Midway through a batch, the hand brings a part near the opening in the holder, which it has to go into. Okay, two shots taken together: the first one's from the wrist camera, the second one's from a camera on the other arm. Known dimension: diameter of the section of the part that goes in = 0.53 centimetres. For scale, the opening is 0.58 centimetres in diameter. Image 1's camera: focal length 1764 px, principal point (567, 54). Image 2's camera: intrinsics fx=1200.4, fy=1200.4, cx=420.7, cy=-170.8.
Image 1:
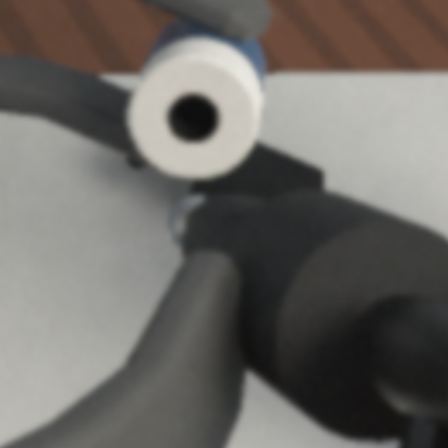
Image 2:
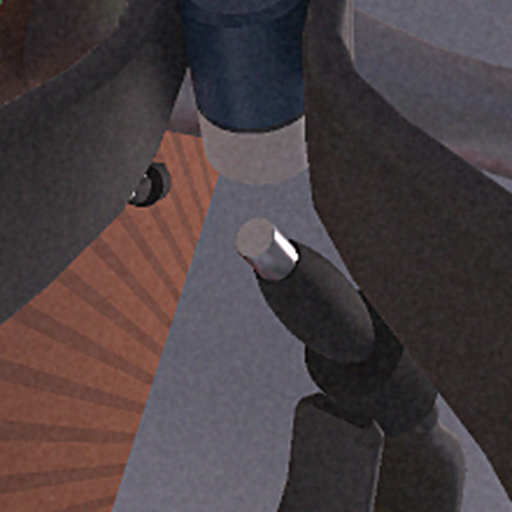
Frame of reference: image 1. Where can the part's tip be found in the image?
(194, 223)
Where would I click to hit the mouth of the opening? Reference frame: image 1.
(193, 118)
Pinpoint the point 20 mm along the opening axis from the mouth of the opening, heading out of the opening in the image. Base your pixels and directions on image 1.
(179, 173)
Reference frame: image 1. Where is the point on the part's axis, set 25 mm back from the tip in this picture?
(266, 264)
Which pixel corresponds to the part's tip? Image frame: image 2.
(254, 237)
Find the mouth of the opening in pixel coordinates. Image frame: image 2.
(266, 137)
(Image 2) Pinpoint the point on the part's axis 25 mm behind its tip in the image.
(325, 312)
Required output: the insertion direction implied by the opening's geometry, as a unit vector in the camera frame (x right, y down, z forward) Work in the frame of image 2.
[-0.03, -0.83, -0.55]
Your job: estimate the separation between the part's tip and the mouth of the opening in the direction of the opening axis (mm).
21.1
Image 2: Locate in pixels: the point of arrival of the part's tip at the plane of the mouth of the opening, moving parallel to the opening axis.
(235, 118)
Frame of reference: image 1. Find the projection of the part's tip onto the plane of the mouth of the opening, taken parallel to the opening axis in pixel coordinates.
(207, 160)
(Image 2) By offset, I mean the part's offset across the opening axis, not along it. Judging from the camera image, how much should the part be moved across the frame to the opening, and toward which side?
3.1 mm toward the right
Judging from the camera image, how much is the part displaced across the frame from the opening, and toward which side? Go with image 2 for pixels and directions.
3.1 mm toward the left
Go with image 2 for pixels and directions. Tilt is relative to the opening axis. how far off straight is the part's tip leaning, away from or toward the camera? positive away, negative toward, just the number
-9°
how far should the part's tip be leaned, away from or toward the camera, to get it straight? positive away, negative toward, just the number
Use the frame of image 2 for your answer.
+9°
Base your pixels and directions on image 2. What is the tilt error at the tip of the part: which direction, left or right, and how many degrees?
Left, 18°
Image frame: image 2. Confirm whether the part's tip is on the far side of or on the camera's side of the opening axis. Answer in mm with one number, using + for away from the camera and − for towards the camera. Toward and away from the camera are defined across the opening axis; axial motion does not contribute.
+3.9
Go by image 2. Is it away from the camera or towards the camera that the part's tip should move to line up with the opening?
towards
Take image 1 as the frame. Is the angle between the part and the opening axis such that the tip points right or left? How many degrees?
15° left
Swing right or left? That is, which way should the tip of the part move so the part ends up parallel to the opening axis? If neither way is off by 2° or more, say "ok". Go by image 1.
right
